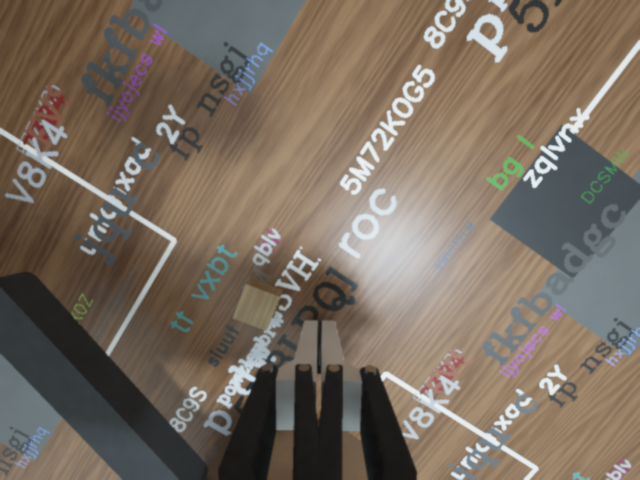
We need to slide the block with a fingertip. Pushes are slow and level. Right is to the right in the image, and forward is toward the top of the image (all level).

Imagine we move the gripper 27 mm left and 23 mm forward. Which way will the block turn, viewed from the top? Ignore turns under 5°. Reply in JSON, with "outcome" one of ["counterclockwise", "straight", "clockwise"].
{"outcome": "counterclockwise"}

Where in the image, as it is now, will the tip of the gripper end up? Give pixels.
(274, 301)

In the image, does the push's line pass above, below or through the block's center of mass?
Above it

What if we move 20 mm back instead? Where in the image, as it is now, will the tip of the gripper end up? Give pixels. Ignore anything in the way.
(319, 368)

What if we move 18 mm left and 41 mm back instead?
(291, 398)

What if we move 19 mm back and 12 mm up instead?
(319, 380)

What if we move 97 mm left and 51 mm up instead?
(83, 402)

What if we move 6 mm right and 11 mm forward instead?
(330, 320)
